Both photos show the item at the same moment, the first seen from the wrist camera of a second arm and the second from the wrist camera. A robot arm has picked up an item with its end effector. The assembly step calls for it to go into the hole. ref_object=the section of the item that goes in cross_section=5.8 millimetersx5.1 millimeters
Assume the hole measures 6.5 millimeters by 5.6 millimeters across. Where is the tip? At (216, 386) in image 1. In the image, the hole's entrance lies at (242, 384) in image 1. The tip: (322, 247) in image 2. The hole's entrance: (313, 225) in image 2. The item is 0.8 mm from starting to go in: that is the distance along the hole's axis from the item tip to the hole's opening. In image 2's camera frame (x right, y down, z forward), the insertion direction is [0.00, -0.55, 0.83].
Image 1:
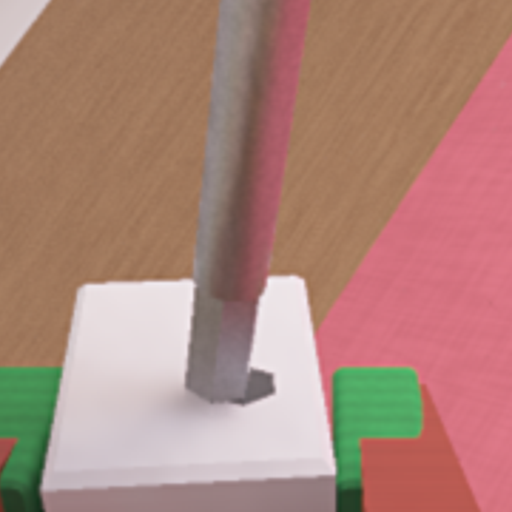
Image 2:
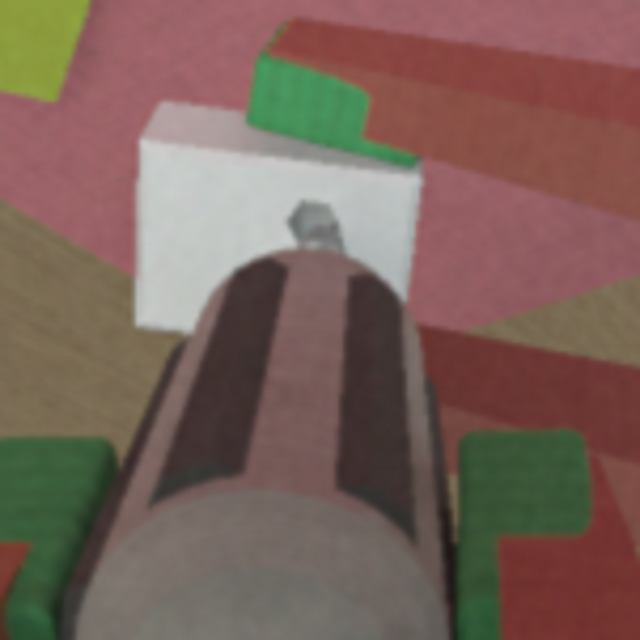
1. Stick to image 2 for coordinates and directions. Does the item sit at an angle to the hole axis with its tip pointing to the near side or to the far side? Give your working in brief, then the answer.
Tip at (322, 247)
50 mm back along its center line: (304, 376)
If it were straight, that would be at (281, 460)
The difference has a component of 83.5 px to the near side
At about 10.19 px/mm, that's 83.5 / 10.19 = 8.2 mm
Its tail end leans asin(8.2 / 50) = 9° that way, so its tip points to the far side
Answer: far side

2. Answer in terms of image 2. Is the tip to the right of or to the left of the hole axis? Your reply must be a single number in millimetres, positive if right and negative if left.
1.5

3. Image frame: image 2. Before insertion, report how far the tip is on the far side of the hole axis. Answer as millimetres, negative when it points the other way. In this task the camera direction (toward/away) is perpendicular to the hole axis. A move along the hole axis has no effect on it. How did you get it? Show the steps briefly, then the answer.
Image 2: tip at (322, 247), hole at (313, 225)
Image 1: tip at (216, 386), hole at (242, 384)
Let g be the gap along the axis, d the offset away from image 2's camera, and s the offset to the right in image 2
s ≈ 1.5 mm
In image 2 it looks 2.2 mm out along the axis: 0.36 g + 0.93 d - 0.01 s = 2.2
In image 1 it looks 0.0 mm out along the axis: 0.83 g + 0.05 d - 0.55 s = 0.0
Solving: g = 0.9 mm, d = 2.0 mm
Answer: 2.0

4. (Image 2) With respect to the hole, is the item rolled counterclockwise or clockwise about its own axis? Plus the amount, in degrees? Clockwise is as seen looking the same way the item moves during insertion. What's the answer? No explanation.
10 degrees clockwise
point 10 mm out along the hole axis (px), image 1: (237, 280)
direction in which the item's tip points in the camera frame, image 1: [-0.17, 0.75, 0.63]
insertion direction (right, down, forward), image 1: [-0.01, 0.77, 0.64]
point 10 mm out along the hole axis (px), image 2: (306, 258)
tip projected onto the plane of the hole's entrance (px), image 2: (323, 244)
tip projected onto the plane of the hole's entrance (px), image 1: (216, 394)

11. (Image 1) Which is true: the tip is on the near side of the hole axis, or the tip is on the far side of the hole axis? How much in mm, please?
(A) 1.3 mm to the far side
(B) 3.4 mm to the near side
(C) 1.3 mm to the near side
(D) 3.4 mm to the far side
C

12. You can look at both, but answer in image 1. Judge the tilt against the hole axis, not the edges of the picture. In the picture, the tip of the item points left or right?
left

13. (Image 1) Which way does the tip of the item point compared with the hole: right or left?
Left

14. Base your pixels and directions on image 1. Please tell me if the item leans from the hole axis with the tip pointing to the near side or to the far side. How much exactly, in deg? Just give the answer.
2 degrees to the far side

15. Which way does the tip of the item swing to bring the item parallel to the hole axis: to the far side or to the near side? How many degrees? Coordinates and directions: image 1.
2 degrees to the near side
